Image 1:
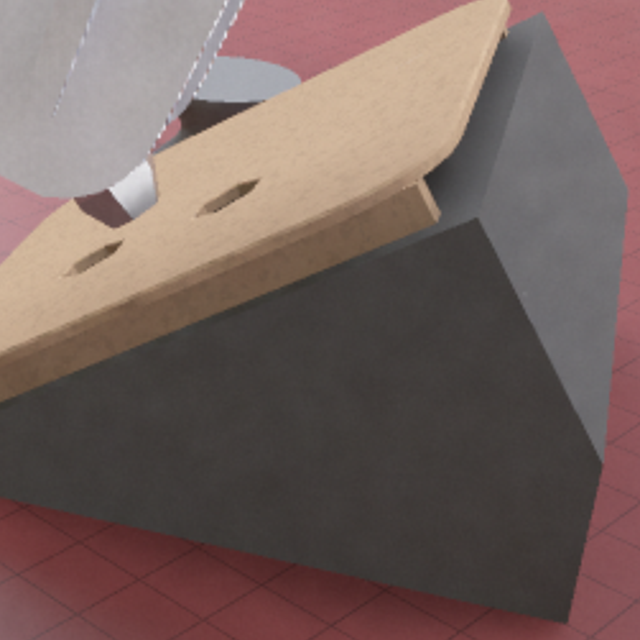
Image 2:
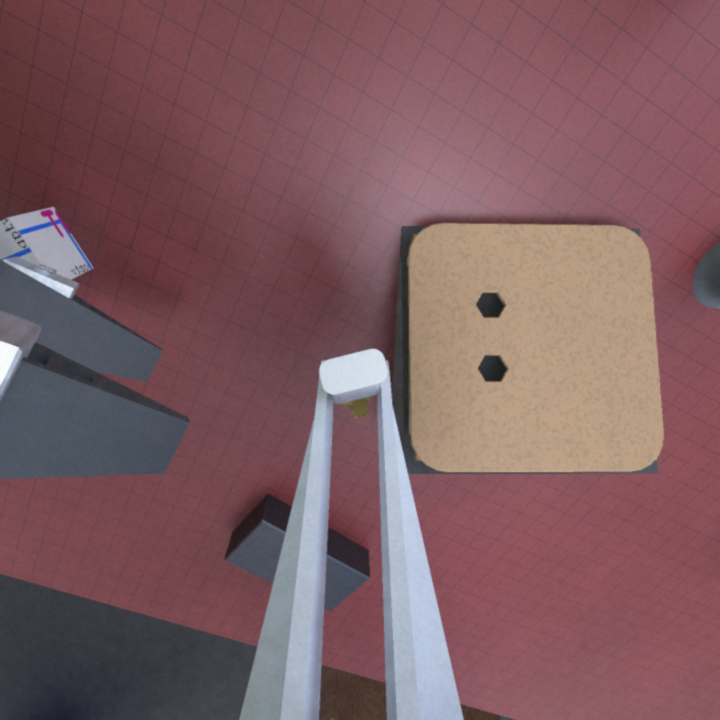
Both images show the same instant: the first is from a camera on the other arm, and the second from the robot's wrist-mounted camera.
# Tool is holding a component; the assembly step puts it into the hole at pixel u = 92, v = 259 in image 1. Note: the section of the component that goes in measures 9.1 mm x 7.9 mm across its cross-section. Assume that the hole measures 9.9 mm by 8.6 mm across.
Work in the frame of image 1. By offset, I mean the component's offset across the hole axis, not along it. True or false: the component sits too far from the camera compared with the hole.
False
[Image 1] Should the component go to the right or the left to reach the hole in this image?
The left
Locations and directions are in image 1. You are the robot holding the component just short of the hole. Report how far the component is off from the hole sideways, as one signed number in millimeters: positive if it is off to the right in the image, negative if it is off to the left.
+6.9 mm
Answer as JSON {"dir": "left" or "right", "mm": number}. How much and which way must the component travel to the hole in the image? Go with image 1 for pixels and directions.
{"dir": "left", "mm": 6.9}
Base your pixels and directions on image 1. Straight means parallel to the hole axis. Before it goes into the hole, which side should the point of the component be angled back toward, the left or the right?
It should be angled back toward the left.
